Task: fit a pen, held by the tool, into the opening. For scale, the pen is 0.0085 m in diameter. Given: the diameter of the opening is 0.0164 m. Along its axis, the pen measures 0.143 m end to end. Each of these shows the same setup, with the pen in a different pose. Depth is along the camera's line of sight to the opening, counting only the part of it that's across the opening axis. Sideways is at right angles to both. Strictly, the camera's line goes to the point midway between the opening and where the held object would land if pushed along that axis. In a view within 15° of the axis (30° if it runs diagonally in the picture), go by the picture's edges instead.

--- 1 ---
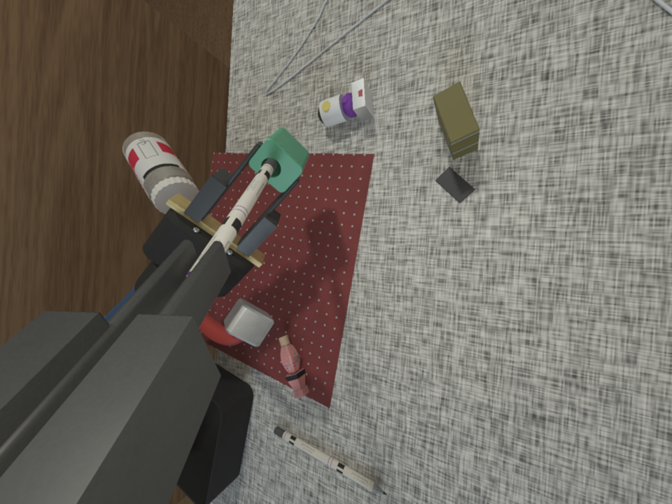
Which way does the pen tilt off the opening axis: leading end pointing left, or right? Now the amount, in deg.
left, 0.3°

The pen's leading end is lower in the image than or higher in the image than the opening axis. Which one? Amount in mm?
higher, 5 mm
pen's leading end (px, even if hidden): (271, 162)
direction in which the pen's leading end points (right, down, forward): [0.03, -0.63, 0.78]

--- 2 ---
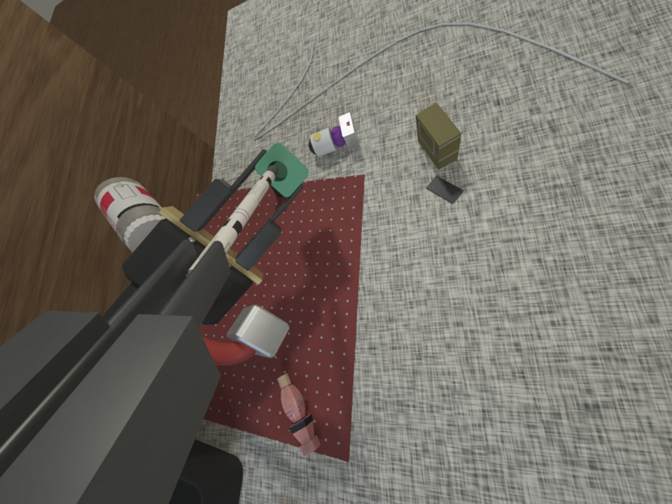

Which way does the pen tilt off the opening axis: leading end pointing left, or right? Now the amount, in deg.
right, 8.7°

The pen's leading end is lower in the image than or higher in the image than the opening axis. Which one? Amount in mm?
higher, 1 mm
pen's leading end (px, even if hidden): (273, 170)
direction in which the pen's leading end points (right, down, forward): [0.04, -0.59, 0.81]

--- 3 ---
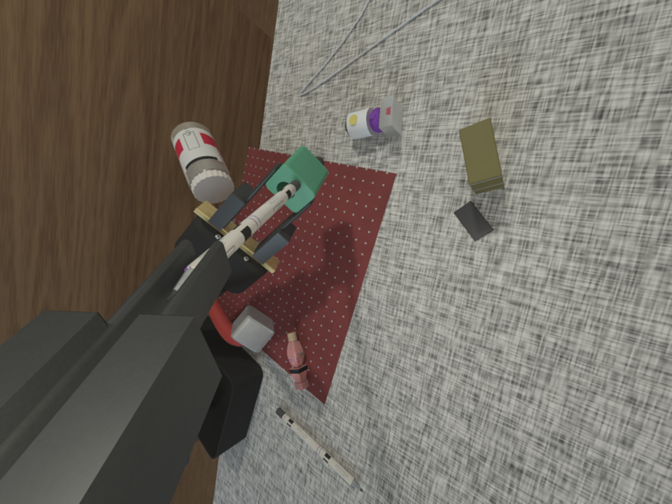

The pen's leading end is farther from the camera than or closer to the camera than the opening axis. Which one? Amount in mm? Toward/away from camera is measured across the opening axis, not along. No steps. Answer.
closer, 12 mm
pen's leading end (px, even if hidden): (296, 184)
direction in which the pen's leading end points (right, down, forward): [0.18, -0.50, 0.85]

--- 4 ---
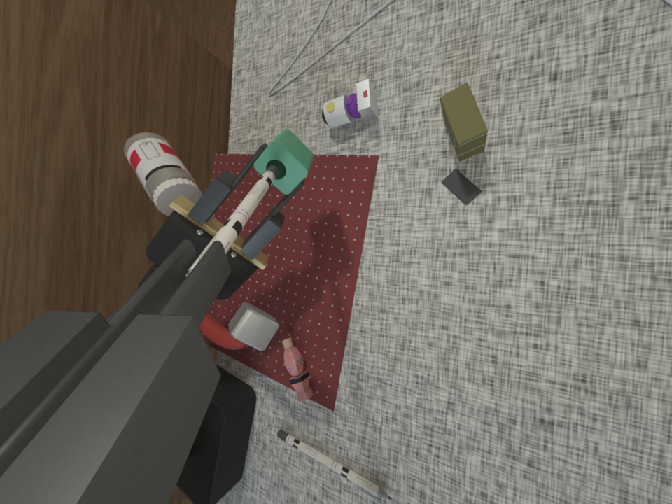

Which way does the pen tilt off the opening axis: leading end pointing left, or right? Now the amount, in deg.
0.0°

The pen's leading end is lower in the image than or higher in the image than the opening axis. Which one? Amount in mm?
0 mm
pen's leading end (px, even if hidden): (273, 170)
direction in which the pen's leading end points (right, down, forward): [0.04, -0.59, 0.81]

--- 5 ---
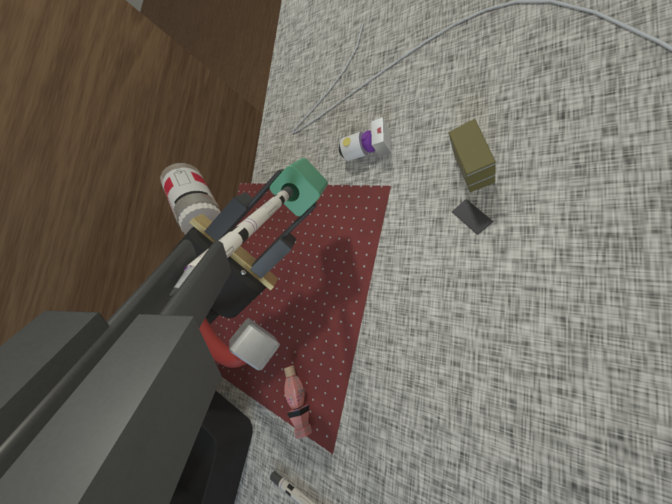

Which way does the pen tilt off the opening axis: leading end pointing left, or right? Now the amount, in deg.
0.0°

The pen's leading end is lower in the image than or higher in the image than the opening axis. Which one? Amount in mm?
higher, 2 mm
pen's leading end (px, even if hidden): (288, 191)
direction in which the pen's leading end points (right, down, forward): [0.12, -0.46, 0.88]

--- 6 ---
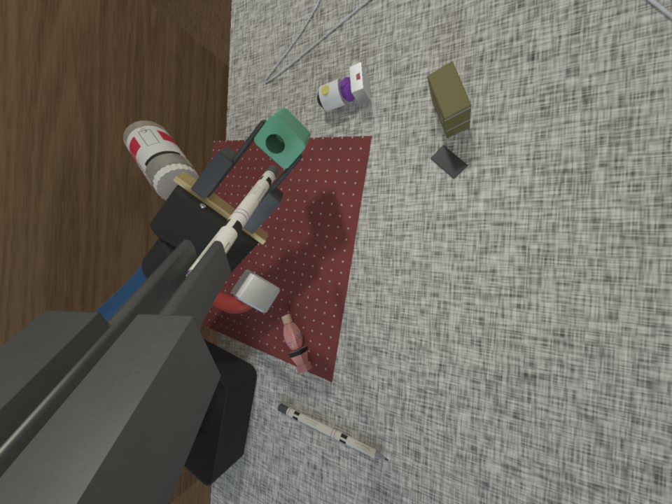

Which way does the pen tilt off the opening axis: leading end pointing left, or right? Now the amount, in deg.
right, 1.3°

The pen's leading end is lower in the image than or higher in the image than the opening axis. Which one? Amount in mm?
lower, 14 mm
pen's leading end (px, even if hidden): (273, 170)
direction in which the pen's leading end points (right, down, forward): [0.04, -0.59, 0.81]

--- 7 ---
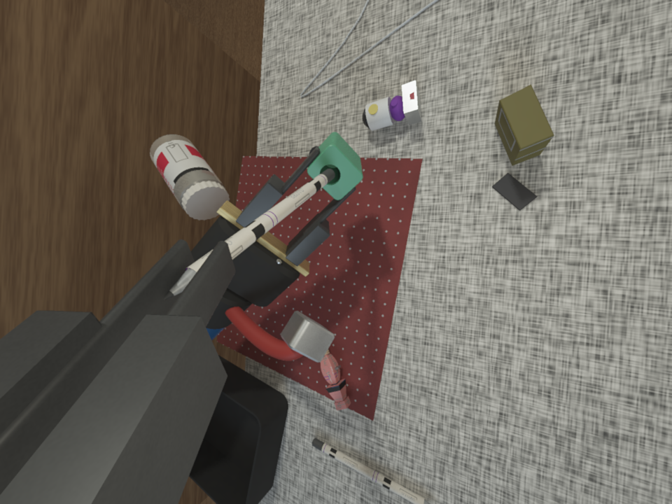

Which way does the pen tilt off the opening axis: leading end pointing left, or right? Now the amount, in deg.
right, 21.3°

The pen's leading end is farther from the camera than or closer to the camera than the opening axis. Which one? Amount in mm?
closer, 2 mm
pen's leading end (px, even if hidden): (330, 173)
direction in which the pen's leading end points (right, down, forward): [0.40, -0.54, 0.74]

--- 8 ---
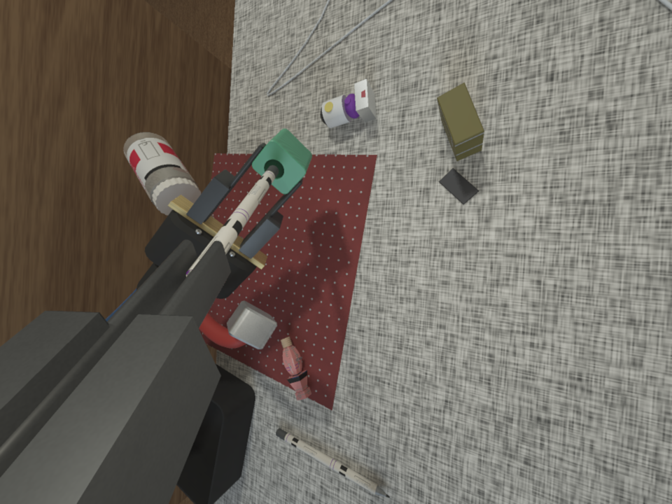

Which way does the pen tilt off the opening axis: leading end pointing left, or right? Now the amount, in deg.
0.0°

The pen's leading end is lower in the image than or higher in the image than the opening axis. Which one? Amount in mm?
0 mm
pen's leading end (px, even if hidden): (273, 170)
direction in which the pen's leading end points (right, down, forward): [0.04, -0.59, 0.81]
